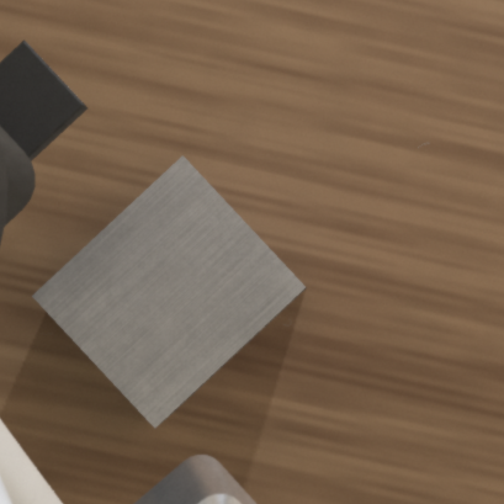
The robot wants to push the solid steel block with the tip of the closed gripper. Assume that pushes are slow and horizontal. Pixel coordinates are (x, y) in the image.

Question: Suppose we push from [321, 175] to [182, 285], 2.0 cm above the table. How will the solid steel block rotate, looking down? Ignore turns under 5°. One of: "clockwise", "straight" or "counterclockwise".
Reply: straight
